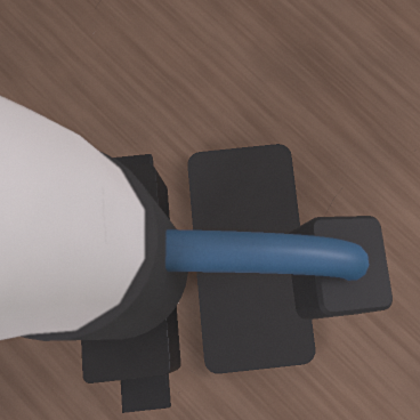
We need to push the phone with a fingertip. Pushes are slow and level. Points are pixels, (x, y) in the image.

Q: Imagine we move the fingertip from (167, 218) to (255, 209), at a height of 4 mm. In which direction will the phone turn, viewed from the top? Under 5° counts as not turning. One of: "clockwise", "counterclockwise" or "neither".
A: clockwise
